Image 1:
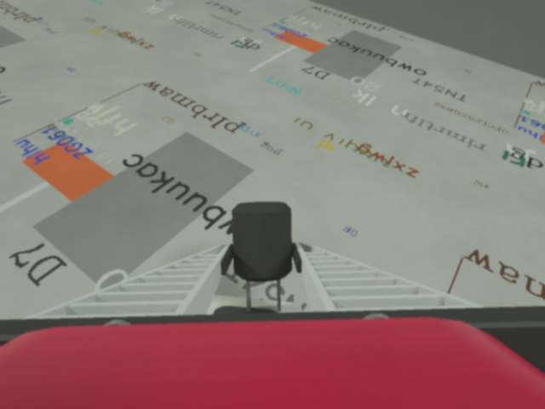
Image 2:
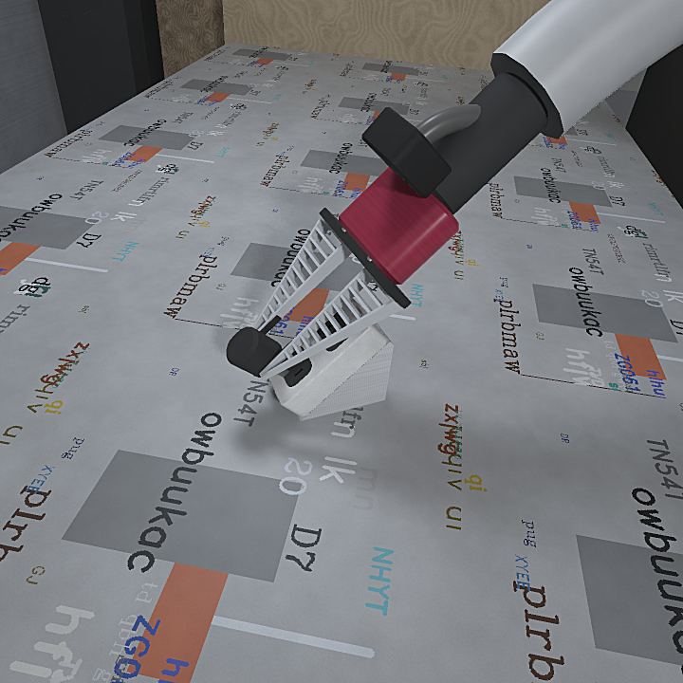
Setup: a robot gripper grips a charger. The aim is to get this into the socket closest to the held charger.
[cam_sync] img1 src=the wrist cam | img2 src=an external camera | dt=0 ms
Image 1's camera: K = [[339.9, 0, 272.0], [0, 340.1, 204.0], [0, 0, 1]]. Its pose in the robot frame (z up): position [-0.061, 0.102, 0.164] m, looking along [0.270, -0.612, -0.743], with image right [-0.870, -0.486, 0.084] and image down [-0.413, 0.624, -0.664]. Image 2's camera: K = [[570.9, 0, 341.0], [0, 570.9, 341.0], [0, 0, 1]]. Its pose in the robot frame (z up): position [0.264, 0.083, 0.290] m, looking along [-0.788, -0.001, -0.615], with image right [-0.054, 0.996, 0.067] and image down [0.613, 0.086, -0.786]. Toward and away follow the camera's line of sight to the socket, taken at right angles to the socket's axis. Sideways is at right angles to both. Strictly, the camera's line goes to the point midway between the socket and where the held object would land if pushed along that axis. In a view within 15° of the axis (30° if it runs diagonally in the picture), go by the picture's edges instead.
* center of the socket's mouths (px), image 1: (247, 319)
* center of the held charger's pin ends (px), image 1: (264, 309)
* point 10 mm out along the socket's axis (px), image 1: (250, 295)
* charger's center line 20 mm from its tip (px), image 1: (262, 263)
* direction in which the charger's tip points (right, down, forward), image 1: [0.02, 1.00, 0.08]
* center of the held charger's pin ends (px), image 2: (282, 367)
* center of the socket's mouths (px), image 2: (295, 366)
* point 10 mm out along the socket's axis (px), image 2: (286, 359)
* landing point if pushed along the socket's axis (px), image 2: (283, 368)
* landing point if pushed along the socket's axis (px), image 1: (263, 311)
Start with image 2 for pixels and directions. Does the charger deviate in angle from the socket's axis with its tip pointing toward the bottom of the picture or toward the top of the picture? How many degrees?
4° up
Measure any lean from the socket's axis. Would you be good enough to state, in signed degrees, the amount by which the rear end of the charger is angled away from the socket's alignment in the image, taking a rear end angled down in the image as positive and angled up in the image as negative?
+4°
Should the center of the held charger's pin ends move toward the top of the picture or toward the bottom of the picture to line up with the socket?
up
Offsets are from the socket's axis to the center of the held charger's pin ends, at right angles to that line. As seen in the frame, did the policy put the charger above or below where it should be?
Below
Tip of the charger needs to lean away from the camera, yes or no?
No
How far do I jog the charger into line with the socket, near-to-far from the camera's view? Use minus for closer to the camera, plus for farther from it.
-8.7 mm
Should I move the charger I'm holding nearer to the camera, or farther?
I should move it nearer.
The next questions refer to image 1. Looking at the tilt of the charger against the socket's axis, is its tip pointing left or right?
right
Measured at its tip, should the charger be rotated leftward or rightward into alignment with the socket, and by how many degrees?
Leftward, 7°
